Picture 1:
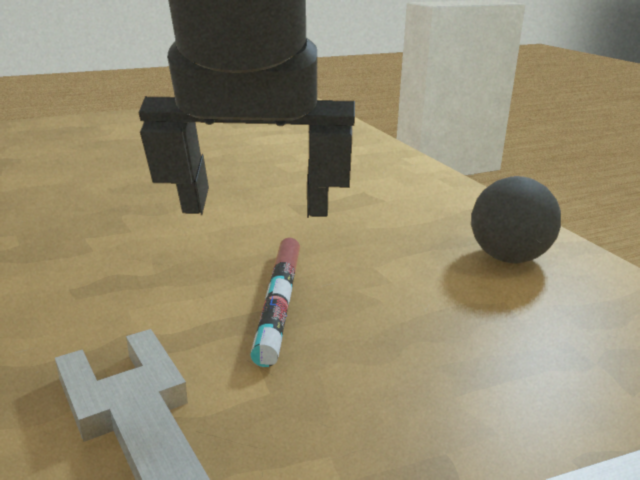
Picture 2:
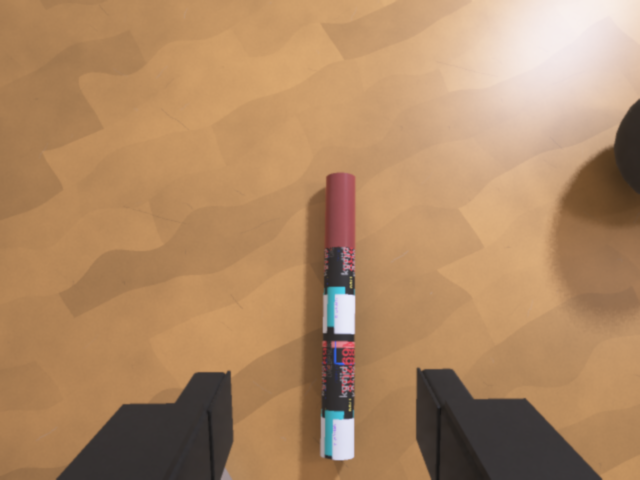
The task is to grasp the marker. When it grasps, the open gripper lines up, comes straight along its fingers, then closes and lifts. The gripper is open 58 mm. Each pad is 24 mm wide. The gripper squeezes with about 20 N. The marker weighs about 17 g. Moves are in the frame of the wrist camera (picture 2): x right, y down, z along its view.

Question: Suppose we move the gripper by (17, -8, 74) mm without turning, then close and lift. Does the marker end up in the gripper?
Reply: No

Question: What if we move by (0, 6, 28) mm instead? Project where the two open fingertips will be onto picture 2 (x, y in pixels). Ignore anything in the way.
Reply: (245, 395) and (399, 393)

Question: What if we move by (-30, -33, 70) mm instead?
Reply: (197, 280) and (319, 279)

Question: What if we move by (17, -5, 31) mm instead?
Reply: (292, 362) and (443, 360)

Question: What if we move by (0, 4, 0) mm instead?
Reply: (232, 417) and (416, 415)
